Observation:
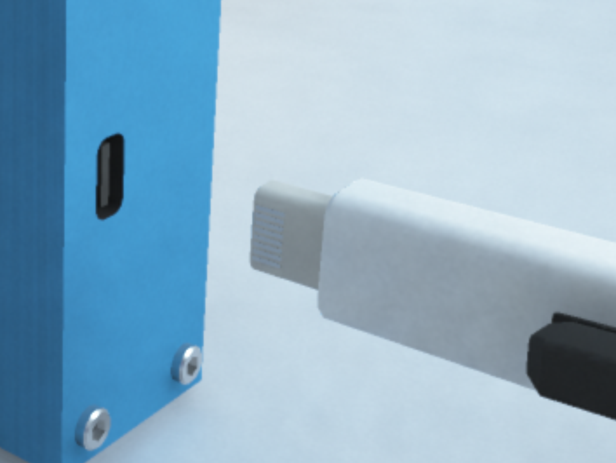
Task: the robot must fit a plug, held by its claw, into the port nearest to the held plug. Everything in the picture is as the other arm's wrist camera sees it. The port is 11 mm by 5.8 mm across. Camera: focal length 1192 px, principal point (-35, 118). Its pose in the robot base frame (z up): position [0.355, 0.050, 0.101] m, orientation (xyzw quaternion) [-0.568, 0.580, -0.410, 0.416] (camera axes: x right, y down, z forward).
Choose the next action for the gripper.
It's lined up and straight, so push it straight in.

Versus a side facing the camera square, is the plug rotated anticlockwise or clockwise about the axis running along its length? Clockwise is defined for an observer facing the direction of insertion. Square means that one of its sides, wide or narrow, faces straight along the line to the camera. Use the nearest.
anticlockwise

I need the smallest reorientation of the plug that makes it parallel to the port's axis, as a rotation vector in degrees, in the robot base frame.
[0, 0, 0]

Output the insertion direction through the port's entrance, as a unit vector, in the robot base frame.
[0.69, 0.72, 0.00]

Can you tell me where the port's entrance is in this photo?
(110, 176)

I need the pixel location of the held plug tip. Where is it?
(261, 224)

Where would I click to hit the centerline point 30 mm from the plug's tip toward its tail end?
(537, 306)

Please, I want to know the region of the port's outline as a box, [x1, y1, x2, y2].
[95, 133, 124, 219]

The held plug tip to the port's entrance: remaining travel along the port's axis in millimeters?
21.3 mm

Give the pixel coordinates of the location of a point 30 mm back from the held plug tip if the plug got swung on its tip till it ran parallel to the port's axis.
(537, 306)

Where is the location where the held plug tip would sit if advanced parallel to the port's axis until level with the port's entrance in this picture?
(110, 178)
